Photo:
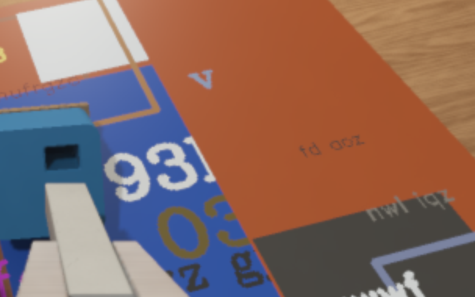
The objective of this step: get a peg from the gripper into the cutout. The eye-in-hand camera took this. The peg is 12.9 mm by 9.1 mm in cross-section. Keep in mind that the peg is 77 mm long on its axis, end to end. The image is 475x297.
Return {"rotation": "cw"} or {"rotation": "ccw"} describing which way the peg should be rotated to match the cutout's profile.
{"rotation": "ccw"}
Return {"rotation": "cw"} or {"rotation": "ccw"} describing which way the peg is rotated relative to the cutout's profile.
{"rotation": "cw"}
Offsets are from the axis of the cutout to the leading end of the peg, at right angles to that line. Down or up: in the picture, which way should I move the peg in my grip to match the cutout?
up
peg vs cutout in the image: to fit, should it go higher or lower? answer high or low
high
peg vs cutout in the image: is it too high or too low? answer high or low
low
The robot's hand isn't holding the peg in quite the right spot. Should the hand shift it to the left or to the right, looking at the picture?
It should shift it to the right.
